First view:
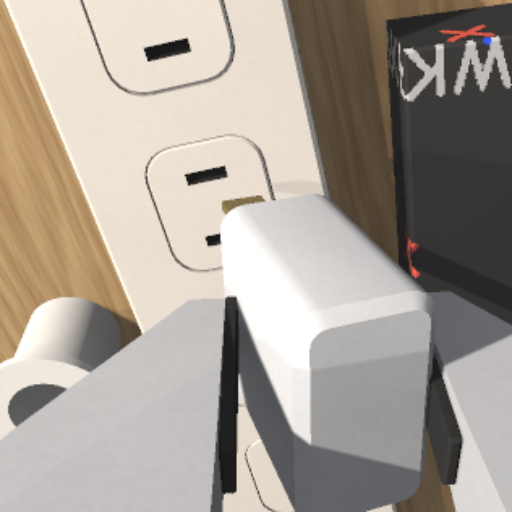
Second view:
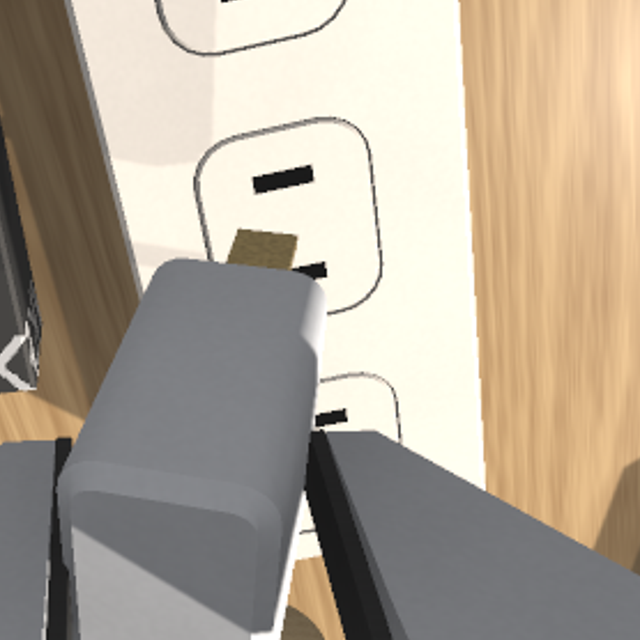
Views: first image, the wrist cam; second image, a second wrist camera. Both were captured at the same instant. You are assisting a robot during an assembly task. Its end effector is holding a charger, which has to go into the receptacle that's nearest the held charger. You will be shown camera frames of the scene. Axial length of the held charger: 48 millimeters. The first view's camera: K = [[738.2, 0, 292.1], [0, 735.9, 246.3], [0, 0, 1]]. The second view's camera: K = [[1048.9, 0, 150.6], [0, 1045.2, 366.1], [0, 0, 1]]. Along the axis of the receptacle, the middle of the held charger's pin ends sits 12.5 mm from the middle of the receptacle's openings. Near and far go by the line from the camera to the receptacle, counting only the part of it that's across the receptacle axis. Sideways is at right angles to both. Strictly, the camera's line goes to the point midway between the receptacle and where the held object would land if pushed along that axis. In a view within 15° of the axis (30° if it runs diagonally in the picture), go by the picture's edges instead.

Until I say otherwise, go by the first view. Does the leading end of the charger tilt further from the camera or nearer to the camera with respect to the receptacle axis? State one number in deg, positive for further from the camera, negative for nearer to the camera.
6.9

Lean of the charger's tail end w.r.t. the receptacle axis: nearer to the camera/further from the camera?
nearer

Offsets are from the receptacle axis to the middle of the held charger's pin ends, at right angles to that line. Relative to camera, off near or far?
Near

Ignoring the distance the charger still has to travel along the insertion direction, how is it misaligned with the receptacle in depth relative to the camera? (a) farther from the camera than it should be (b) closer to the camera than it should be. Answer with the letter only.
b

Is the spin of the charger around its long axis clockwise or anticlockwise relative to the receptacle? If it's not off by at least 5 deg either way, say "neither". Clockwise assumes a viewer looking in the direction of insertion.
clockwise

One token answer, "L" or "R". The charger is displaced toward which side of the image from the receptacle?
R

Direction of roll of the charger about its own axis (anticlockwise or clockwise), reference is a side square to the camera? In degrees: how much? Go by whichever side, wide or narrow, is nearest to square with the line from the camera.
clockwise, 27.7 deg

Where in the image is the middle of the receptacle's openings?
(216, 207)

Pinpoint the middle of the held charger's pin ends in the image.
(243, 238)

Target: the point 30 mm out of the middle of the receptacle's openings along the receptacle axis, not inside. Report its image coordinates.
(207, 310)

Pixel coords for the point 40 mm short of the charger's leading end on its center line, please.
(340, 381)

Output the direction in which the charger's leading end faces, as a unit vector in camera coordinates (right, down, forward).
[-0.33, -0.42, 0.85]

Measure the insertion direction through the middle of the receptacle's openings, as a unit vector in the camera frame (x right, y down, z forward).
[-0.05, -0.53, 0.85]

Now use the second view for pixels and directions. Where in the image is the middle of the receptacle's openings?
(290, 228)

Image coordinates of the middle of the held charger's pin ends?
(264, 286)

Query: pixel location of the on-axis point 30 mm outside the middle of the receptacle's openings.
(342, 359)

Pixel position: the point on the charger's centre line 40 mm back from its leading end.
(185, 551)

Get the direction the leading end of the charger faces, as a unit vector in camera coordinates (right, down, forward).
[0.24, -0.59, 0.77]

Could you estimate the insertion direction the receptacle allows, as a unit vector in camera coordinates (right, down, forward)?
[-0.05, -0.53, 0.85]

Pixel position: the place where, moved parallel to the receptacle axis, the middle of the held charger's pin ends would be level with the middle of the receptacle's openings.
(250, 238)

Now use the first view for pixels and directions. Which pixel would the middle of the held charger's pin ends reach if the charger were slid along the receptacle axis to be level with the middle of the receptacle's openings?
(243, 201)
